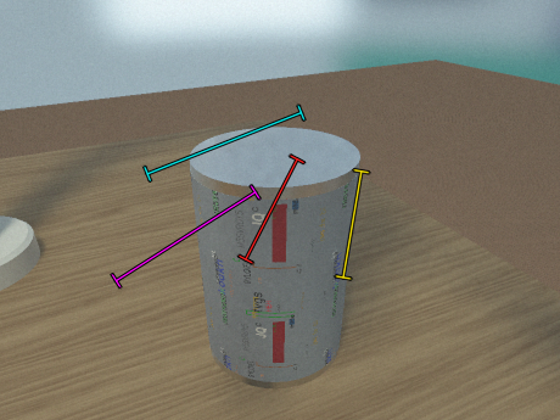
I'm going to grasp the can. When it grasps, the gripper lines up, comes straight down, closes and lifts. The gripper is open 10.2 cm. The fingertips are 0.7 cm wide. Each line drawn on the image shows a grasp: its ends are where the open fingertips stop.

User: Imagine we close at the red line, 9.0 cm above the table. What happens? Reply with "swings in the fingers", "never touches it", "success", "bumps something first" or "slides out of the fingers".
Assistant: success
